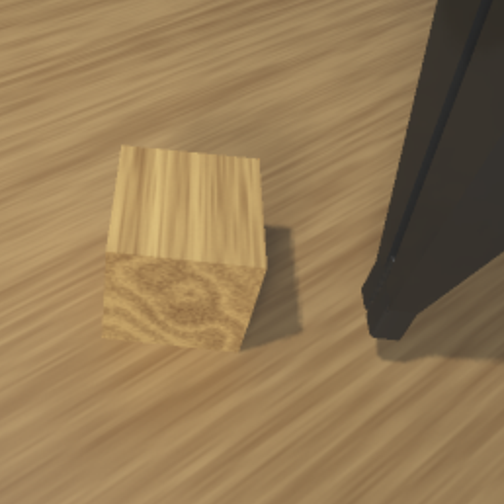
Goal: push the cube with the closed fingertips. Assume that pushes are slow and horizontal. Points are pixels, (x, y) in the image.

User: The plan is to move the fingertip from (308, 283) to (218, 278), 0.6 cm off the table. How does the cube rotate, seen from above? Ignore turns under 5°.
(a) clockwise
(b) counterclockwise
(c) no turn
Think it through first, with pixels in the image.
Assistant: In the image, it goes mostly left.
The center of mass is at (180, 249). Projected to the push's height, it's at (175, 276).
The push's line passes through the center of mass.
Pushing left, through the center of mass, slides it with almost no turn.
Answer: c
